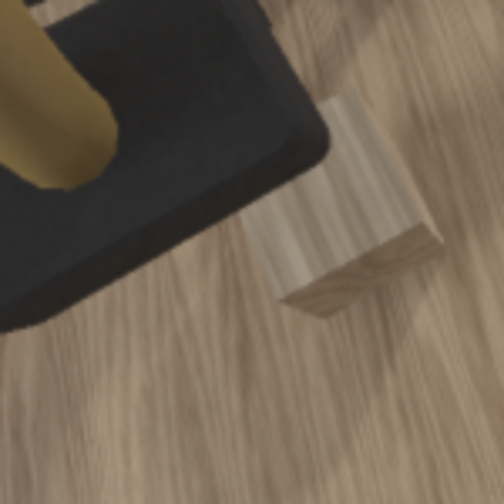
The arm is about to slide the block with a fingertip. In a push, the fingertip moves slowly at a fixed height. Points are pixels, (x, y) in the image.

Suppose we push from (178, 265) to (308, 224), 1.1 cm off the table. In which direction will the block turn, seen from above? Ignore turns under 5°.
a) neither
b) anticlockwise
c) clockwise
a
